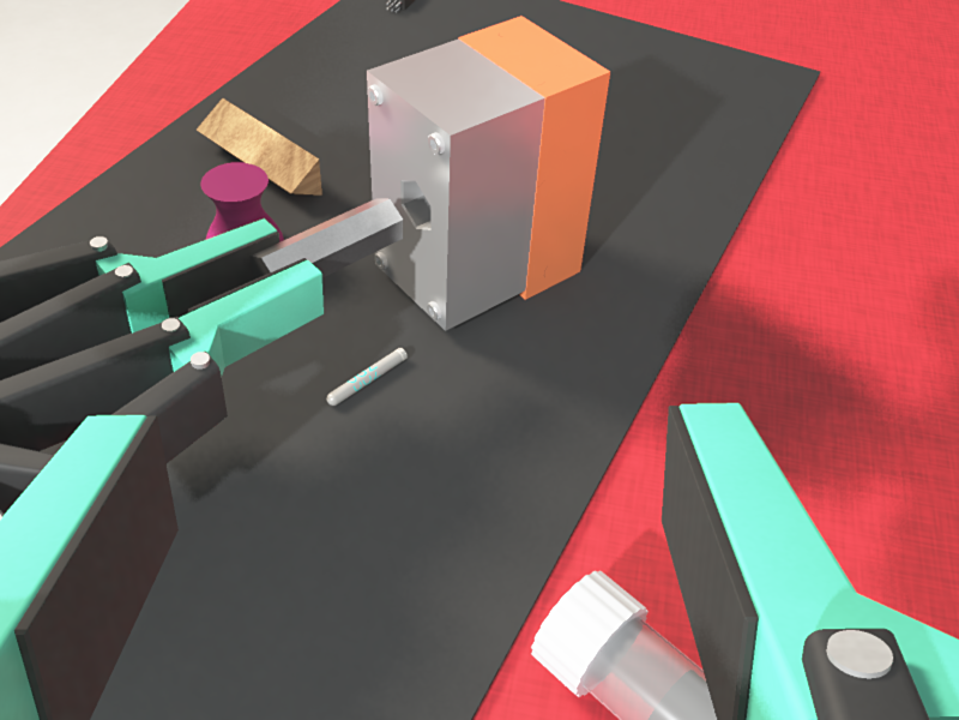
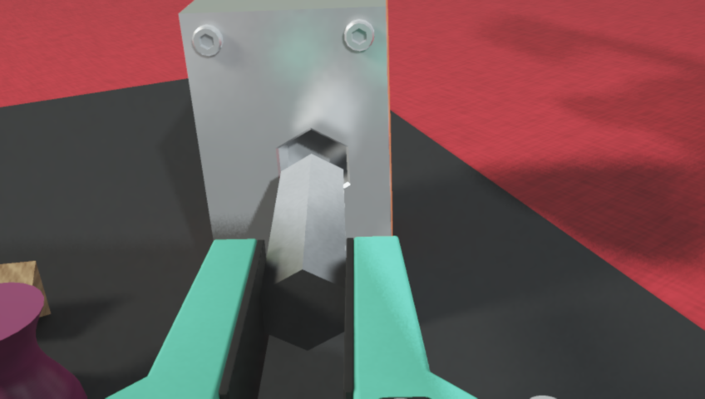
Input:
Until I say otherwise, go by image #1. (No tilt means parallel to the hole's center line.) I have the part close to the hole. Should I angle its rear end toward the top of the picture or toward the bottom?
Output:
Top
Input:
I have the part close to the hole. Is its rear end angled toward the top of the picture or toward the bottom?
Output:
Bottom
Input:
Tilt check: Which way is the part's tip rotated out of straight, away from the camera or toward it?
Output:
The tip is rotated 3.6° away from the camera.
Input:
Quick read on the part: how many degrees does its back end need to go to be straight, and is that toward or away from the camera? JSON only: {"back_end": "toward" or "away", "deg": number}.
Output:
{"back_end": "away", "deg": 3.6}
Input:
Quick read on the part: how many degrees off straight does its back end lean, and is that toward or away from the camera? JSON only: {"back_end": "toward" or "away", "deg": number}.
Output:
{"back_end": "toward", "deg": 3.6}
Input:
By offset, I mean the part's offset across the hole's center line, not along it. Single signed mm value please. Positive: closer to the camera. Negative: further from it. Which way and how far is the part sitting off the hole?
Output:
0.7
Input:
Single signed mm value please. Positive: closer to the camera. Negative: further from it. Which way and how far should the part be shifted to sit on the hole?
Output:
-0.7
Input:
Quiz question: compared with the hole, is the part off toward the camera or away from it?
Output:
Toward it
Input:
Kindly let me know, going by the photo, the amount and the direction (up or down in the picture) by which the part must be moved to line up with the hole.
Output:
Up, 0.6 mm
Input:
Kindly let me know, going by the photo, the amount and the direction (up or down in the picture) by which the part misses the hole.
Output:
Down, 0.6 mm
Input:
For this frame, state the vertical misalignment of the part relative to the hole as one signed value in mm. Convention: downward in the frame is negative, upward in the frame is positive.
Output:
-0.6 mm
